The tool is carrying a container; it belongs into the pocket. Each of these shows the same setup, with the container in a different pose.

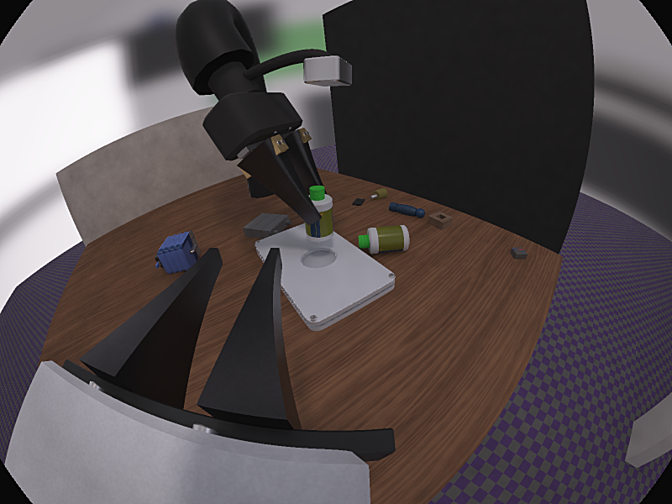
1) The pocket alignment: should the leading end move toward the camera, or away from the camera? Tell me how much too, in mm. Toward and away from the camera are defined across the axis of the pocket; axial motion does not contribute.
toward, 15 mm
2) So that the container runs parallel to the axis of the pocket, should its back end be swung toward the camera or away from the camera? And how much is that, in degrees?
away, 1°
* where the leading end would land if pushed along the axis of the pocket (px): (321,249)
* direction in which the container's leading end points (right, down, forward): [0.02, 0.83, 0.56]

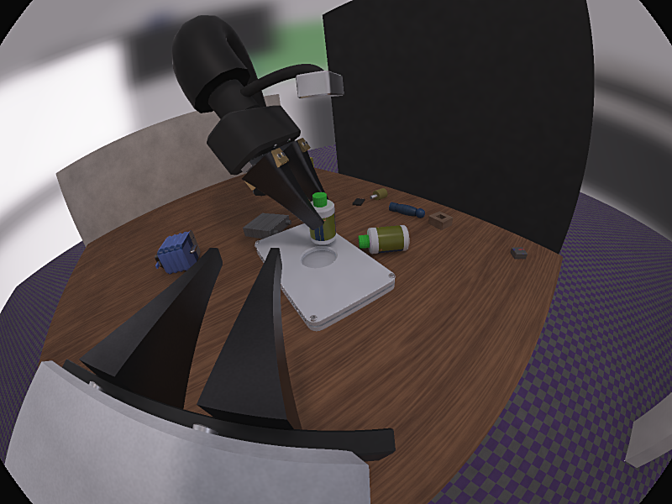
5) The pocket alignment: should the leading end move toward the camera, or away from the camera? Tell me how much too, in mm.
toward, 29 mm
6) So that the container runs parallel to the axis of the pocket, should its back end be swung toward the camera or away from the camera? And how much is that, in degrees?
away, 5°
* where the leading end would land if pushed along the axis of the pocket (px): (324,242)
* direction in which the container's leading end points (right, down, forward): [0.05, 0.78, 0.62]
